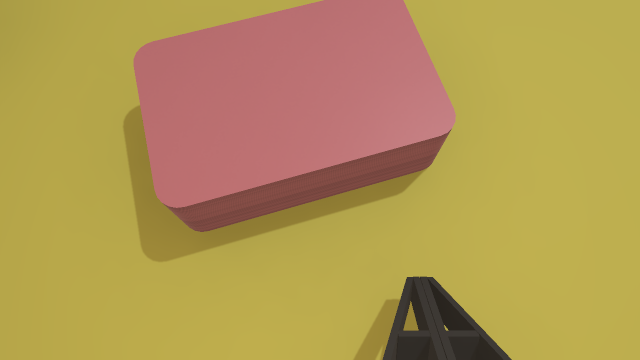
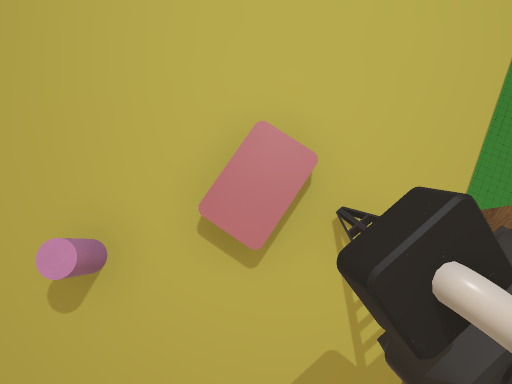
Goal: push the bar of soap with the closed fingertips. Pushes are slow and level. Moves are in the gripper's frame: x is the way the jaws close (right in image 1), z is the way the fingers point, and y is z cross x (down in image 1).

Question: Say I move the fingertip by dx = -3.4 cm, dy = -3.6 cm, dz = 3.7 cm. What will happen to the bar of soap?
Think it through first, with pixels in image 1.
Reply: The push goes from (418, 288) to (301, 125).
In image 1, it goes mostly up.
The center of mass is at (292, 108). Projected to the push's height, it's at (293, 113).
The push's line passes through the center of mass.
Pushing up, through the center of mass, slides it with almost no turn.
Answer: It slides along with almost no turn.
